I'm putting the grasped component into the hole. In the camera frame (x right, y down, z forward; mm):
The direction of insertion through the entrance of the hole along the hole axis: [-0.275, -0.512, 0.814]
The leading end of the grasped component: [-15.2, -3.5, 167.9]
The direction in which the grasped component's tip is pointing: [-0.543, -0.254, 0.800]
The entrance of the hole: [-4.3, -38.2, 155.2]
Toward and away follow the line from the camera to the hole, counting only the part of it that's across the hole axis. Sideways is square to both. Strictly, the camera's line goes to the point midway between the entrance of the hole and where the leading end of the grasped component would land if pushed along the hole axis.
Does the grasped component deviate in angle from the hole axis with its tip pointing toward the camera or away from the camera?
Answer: away
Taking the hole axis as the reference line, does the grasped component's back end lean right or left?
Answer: right
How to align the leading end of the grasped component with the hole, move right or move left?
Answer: right
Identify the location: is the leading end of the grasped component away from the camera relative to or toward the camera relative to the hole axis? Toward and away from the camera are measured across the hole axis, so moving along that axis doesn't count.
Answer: away
